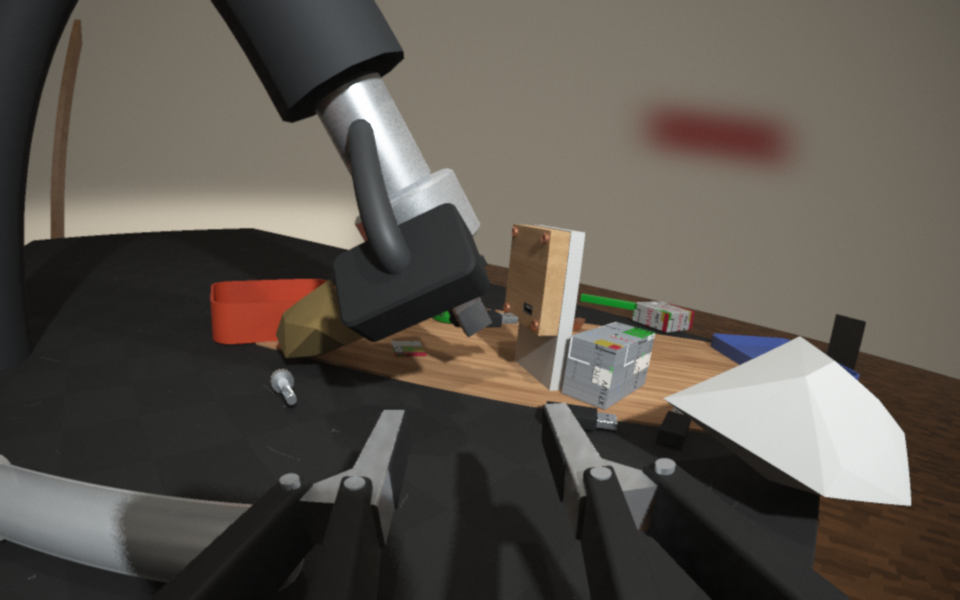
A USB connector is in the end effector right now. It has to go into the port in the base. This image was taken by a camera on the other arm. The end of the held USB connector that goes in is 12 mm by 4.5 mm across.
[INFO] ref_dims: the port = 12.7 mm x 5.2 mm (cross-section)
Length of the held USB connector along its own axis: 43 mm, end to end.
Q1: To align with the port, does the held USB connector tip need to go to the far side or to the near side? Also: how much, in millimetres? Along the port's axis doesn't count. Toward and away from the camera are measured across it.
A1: 1.7 mm to the near side

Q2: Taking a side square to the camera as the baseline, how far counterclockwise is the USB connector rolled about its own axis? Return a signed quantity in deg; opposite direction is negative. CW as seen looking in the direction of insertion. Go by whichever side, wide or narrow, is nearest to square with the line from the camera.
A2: -15
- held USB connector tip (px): [514, 318]
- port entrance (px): [528, 308]
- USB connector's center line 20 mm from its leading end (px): [486, 318]
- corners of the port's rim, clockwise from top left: [524, 302], [532, 307], [531, 315], [523, 310]
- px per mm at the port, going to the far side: 0.7
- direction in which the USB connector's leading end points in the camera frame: [0.94, 0.01, 0.34]
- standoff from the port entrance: 9.2 mm
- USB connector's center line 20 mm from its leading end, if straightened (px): [486, 318]
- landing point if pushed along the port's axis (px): [526, 318]
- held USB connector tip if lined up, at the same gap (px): [515, 308]
